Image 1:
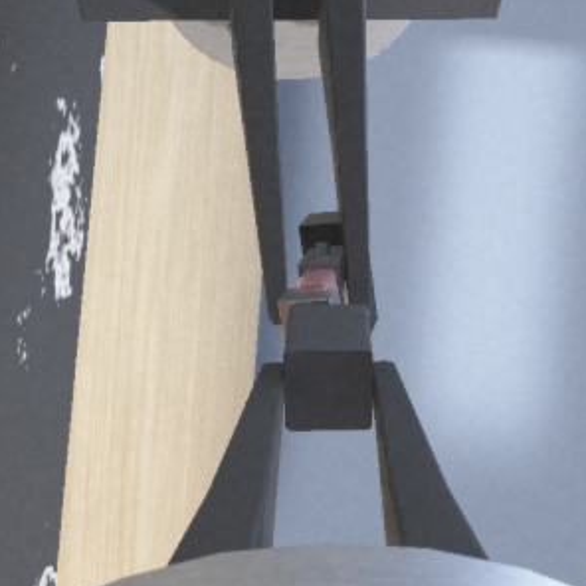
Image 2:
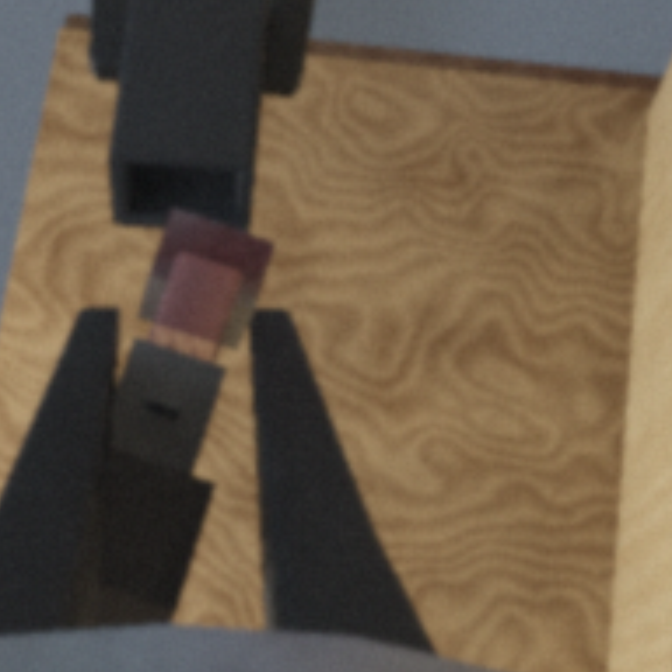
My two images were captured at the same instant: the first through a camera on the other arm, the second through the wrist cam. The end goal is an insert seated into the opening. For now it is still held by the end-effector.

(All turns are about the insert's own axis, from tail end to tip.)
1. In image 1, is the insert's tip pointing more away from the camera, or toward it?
Toward
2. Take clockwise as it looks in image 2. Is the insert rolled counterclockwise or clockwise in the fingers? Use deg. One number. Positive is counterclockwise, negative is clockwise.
-7
